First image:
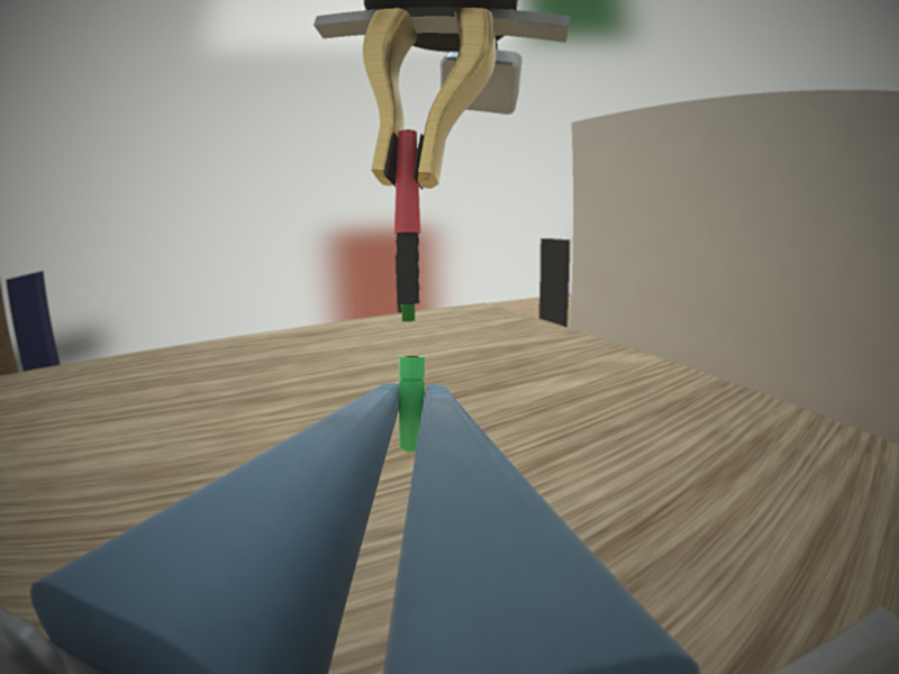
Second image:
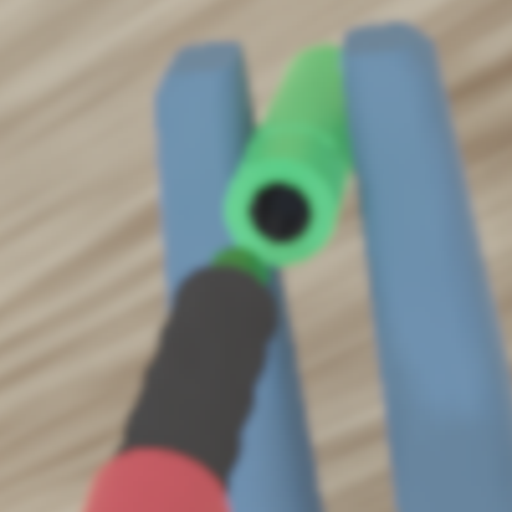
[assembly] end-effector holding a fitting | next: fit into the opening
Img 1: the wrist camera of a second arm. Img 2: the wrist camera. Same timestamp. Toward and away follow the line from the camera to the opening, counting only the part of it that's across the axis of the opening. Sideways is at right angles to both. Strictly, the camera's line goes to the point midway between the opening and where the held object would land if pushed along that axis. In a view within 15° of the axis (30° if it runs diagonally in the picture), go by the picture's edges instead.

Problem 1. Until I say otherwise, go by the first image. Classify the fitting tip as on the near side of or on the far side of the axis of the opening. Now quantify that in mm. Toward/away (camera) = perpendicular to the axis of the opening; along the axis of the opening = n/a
0 mm

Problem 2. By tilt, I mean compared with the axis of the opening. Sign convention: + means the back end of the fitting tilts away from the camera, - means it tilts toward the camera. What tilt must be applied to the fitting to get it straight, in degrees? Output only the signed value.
+7

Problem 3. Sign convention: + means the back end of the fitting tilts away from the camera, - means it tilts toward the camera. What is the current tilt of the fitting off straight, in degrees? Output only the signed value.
-7

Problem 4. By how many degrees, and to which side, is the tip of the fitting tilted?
2° to the right

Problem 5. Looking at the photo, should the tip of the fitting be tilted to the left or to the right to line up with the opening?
To the left.

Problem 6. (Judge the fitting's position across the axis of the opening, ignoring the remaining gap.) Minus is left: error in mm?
-1 mm

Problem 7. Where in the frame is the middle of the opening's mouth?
(412, 356)

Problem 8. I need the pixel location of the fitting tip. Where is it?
(408, 321)

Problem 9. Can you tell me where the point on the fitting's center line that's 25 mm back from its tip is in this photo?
(407, 241)

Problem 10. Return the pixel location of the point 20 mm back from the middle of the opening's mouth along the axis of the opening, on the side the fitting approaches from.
(413, 292)

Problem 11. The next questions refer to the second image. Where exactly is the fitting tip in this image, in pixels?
(238, 271)

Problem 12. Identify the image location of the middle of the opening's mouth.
(280, 212)

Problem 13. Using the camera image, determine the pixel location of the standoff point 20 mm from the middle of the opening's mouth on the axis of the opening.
(236, 325)

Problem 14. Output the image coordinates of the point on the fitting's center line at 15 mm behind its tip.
(198, 391)

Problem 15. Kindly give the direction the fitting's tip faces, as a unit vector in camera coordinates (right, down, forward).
[0.17, -0.66, 0.73]

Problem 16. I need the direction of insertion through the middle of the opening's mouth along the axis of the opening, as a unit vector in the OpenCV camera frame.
[0.16, -0.57, 0.81]

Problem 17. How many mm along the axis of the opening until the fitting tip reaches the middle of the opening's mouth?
11 mm

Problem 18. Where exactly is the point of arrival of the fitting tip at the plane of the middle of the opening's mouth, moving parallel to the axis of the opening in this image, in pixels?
(262, 213)

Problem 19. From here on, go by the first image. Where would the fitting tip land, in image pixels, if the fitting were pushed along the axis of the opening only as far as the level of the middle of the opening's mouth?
(408, 356)

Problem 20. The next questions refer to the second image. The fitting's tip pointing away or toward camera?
toward

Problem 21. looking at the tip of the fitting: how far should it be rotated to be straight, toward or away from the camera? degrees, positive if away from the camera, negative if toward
+7°
